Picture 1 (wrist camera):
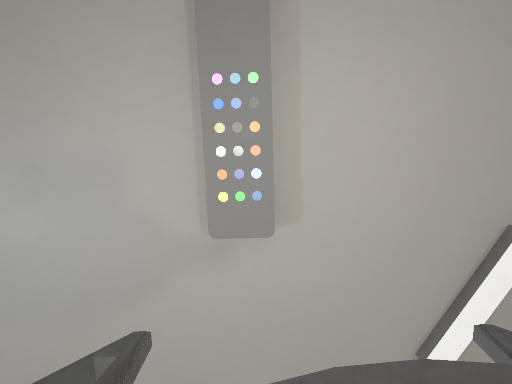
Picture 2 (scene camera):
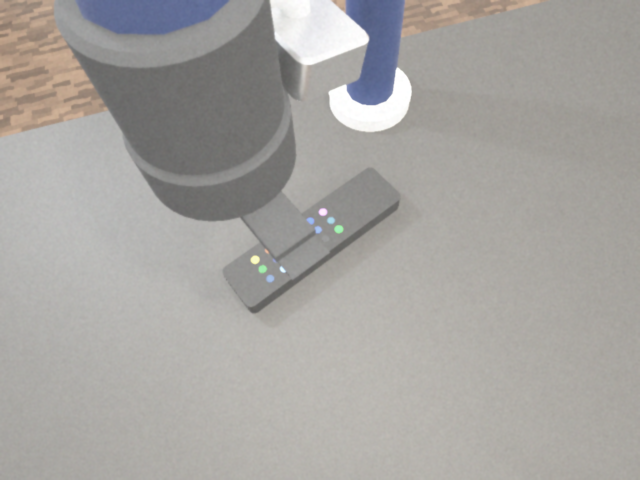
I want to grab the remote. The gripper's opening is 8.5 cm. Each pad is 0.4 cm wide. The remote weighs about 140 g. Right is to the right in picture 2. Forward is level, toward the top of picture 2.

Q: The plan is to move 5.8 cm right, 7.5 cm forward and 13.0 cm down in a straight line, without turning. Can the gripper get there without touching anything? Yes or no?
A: Yes
